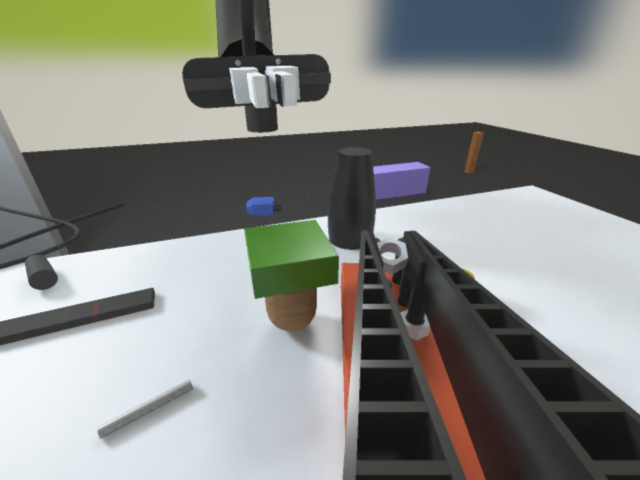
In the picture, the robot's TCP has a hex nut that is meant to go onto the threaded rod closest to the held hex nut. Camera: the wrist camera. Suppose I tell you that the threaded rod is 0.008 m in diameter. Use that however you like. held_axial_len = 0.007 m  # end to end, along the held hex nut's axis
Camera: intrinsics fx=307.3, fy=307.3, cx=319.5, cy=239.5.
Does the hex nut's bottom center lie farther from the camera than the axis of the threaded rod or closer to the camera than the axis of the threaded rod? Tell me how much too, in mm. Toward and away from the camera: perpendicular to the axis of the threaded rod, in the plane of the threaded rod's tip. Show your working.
Bottom at (389, 260), threaded rod at (383, 283)
Gap along the axis ≈ 10.6 mm
Pushed straight on, it lands at (386, 280)
Its miss has a component of 3.4 px farther from the camera
Scale that way ≈ 1.35 px/mm
Offset = 3.4 / 1.35 = 2.5 mm
Answer: 2.5 mm farther

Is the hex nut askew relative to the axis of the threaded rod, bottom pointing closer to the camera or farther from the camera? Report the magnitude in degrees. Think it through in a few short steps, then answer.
If it were straight, the hex nut would be seen about 57° from end-on
It's seen about 36° from end-on
Its top leans 57 - 36 = 21° closer to the camera, so its bottom points farther from the camera
Answer: 21° farther
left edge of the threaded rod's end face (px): (374, 281)
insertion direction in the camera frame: [0.00, 0.87, 0.50]
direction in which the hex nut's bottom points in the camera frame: [0.08, 0.63, 0.77]
